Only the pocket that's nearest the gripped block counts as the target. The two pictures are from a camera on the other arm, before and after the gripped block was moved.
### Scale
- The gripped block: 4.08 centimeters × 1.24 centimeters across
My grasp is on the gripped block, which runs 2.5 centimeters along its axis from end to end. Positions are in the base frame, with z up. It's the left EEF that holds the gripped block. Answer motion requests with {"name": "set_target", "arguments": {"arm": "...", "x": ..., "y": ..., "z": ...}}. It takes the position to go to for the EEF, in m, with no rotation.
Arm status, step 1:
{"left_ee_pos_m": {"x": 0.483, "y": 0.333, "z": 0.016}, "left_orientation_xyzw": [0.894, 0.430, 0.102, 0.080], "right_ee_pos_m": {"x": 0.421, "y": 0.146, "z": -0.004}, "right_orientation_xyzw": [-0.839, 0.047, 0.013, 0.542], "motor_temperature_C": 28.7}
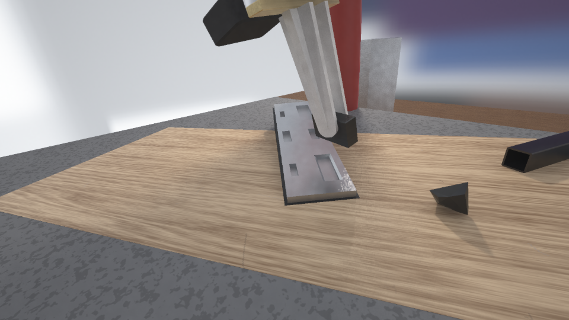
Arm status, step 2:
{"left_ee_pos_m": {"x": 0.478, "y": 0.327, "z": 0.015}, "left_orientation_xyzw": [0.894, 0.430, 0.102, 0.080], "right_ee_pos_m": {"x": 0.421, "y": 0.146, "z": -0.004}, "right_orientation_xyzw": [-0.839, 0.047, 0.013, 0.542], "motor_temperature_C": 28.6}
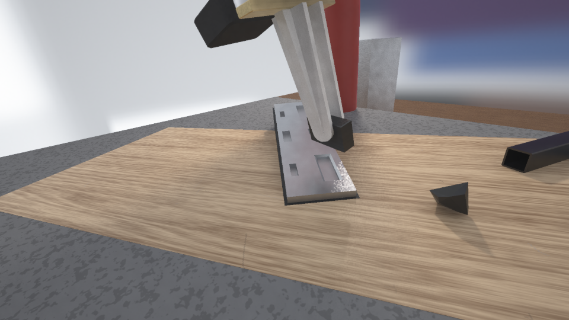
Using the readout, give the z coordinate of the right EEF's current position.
-0.004
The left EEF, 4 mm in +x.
{"name": "set_target", "arguments": {"arm": "left", "x": 0.482, "y": 0.327, "z": 0.015}}
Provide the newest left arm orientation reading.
[0.894, 0.430, 0.102, 0.080]
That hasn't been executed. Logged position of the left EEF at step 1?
{"x": 0.483, "y": 0.333, "z": 0.016}
